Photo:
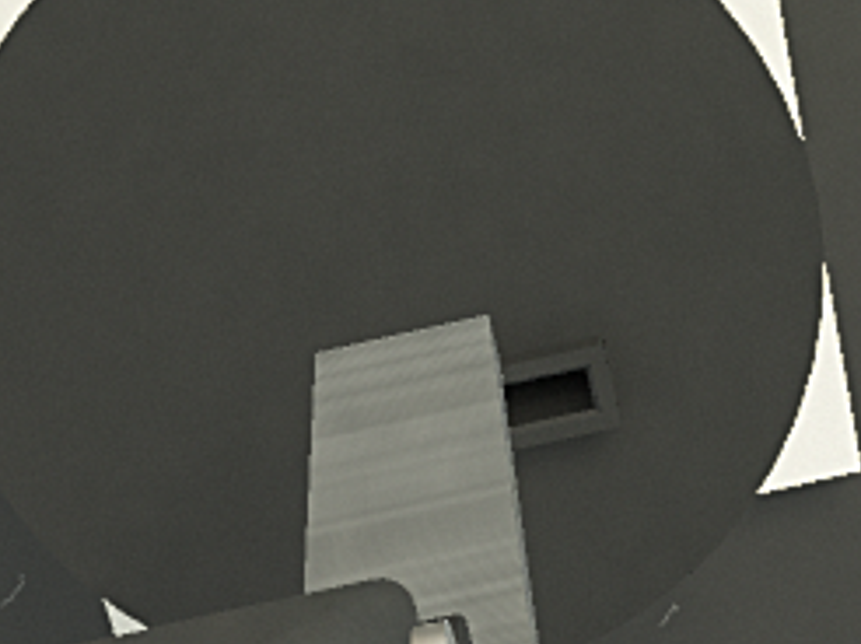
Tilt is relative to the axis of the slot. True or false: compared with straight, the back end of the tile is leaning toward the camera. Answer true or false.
false
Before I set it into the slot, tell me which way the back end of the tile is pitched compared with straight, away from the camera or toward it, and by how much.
Away from the camera by 10.9°
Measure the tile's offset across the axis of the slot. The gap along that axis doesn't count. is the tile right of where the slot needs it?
no
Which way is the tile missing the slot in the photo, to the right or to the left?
It's missing it to the left.
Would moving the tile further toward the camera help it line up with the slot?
No
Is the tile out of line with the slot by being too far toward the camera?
Yes
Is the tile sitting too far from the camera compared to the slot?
No
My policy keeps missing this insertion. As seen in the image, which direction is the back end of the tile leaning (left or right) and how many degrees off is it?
Right, 2.4 degrees
